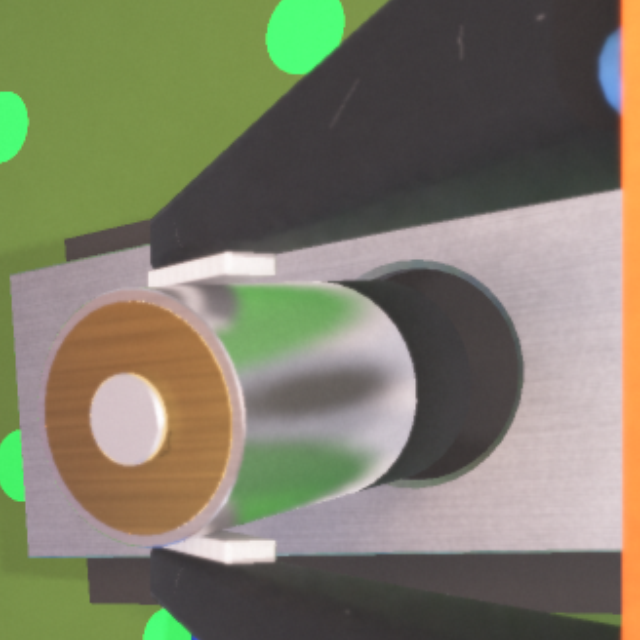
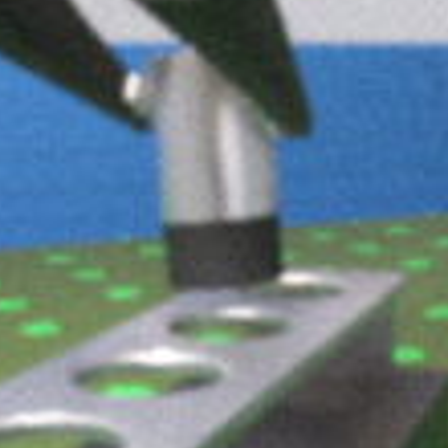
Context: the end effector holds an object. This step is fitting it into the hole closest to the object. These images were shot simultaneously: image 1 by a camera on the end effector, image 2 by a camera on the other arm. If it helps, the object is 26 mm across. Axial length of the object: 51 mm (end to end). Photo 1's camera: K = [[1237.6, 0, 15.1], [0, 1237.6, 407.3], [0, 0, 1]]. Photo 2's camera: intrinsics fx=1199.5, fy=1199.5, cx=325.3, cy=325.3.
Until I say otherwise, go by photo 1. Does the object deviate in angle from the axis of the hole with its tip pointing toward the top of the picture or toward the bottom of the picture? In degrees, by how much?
up, 5°
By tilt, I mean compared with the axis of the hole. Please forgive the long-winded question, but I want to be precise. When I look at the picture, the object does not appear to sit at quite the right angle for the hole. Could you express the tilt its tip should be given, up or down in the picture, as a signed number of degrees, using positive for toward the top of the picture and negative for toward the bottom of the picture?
-5°
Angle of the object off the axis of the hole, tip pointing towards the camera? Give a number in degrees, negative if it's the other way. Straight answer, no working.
1
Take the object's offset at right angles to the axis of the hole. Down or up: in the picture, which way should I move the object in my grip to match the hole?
up
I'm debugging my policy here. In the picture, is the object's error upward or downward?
Downward
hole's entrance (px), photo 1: (407, 374)
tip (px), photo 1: (373, 380)
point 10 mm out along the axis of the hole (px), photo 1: (373, 372)
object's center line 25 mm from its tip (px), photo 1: (268, 397)
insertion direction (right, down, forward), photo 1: [0.67, 0.00, 0.74]
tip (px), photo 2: (226, 282)
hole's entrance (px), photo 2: (231, 324)
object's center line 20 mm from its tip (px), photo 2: (218, 192)
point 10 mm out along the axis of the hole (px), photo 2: (230, 280)
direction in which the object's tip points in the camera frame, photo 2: [0.08, 0.98, 0.17]
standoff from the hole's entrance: 9 mm
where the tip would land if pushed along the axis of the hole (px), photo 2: (227, 323)
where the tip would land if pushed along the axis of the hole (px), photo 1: (405, 382)
